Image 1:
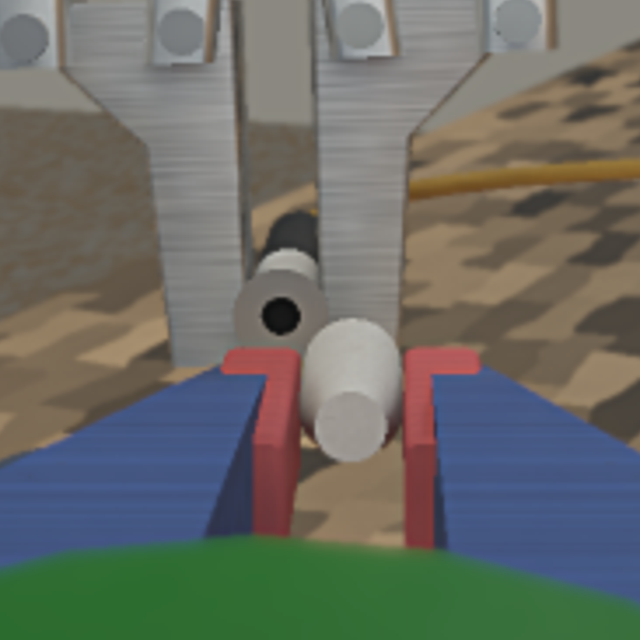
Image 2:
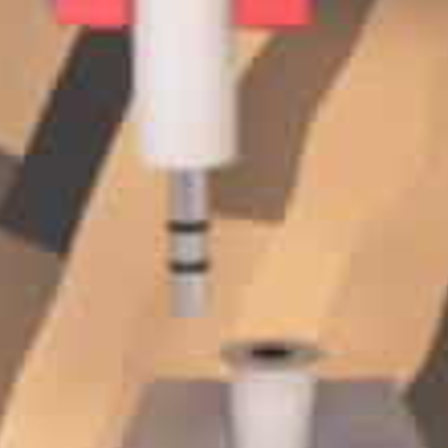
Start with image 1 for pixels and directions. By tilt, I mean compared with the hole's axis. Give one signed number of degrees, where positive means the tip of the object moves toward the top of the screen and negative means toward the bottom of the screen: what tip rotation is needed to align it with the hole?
3
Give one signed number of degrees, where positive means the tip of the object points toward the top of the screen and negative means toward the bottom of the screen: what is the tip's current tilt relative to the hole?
-3
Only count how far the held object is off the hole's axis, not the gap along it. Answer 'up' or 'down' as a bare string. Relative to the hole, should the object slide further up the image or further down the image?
up
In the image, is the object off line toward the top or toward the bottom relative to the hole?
Toward the bottom
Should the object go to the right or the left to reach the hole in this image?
The left
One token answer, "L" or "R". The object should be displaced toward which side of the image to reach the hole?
L
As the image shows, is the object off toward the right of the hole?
Yes
